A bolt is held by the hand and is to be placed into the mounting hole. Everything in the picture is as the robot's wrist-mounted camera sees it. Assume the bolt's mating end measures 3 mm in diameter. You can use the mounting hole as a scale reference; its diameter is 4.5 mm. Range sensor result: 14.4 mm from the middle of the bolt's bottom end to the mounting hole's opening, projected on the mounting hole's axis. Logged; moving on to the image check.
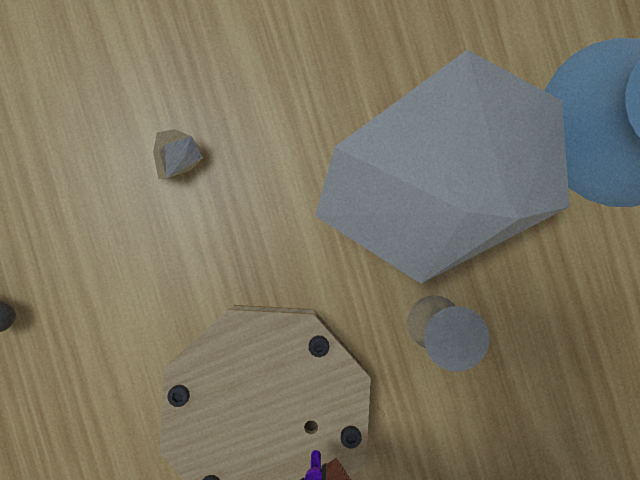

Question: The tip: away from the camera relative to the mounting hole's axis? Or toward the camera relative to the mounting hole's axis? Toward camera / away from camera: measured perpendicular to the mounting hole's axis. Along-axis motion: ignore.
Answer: Away
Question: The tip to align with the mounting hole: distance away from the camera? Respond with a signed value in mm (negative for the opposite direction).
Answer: -2.4
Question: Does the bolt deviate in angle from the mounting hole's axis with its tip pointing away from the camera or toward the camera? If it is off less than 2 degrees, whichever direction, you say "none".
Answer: none
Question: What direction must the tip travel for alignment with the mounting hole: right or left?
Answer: Left
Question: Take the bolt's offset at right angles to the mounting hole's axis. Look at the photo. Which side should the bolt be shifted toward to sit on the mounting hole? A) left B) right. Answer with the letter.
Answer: A
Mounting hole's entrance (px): x=311, y=427
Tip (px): x=315, y=454
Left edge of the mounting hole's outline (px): x=304, y=427
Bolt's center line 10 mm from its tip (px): x=315, y=471
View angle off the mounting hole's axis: 21.1 degrees
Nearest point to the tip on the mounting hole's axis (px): x=310, y=446
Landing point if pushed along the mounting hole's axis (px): x=316, y=434
